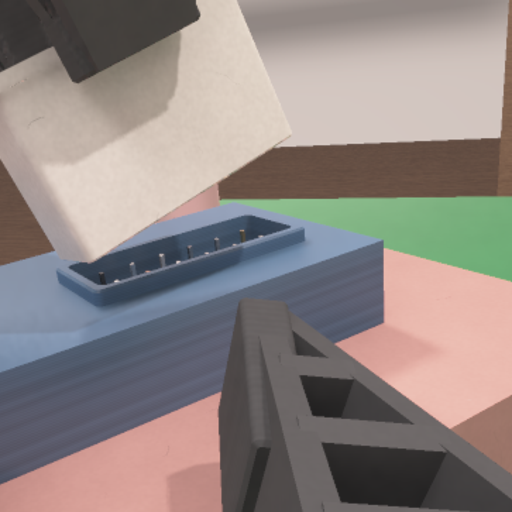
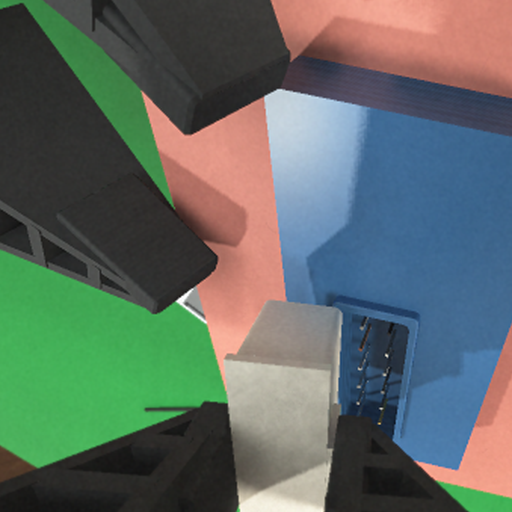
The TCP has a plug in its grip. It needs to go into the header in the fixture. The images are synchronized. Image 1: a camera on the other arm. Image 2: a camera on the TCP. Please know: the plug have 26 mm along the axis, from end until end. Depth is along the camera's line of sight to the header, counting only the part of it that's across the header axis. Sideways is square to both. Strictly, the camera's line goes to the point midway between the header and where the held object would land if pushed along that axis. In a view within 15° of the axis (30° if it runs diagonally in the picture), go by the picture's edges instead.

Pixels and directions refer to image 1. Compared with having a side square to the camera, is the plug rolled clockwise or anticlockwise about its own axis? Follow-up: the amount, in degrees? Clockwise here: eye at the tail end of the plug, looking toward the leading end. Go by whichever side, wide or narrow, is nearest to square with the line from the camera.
25° anticlockwise
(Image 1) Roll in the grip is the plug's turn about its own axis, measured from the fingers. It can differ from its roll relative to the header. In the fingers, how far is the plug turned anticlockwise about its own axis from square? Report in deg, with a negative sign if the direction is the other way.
0
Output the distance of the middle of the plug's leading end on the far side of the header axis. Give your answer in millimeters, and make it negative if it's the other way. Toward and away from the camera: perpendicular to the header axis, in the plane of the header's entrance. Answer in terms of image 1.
-13.3
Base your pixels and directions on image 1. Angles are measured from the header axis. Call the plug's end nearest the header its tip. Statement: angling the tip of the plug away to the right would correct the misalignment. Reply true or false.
false
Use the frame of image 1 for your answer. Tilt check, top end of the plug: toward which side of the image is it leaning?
Left
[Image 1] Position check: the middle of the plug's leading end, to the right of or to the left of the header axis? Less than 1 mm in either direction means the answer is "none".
none
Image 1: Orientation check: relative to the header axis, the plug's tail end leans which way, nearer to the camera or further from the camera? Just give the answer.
further
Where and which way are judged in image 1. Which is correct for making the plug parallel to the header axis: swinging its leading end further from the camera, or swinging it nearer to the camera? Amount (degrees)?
2° further
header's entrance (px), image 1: [182, 246]
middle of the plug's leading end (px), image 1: [178, 196]
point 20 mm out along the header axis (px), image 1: [167, 131]
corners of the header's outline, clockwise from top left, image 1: [65, 266], [247, 214], [294, 226], [100, 286]
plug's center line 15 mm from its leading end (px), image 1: [131, 104]
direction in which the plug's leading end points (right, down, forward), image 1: [0.43, 0.82, 0.37]
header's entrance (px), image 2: [369, 385]
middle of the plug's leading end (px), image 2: [303, 392]
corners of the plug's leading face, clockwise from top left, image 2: [264, 298], [342, 307], [333, 465], [271, 460]
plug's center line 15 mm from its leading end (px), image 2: [291, 434]
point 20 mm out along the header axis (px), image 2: [347, 451]
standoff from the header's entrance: 12.0 mm
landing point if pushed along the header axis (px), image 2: [320, 355]
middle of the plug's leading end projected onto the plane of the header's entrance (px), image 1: [187, 269]
